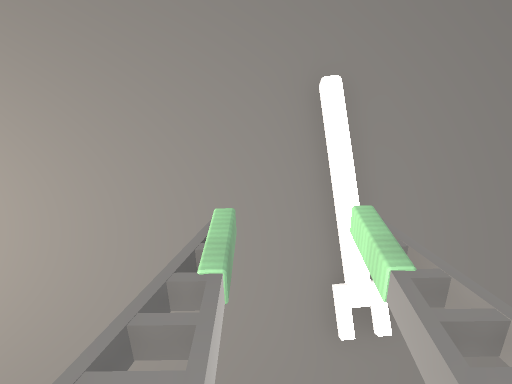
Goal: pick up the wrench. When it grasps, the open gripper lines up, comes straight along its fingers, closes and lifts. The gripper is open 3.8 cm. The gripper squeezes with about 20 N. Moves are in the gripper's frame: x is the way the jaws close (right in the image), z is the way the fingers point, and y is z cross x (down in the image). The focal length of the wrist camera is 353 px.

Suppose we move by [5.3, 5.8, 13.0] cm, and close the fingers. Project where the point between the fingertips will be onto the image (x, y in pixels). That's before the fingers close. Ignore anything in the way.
[348, 207]

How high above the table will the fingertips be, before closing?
0.7 cm

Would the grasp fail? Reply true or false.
false

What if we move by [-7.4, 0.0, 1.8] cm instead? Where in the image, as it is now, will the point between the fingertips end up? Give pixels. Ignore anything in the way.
[94, 202]

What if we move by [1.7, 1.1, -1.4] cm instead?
[352, 272]
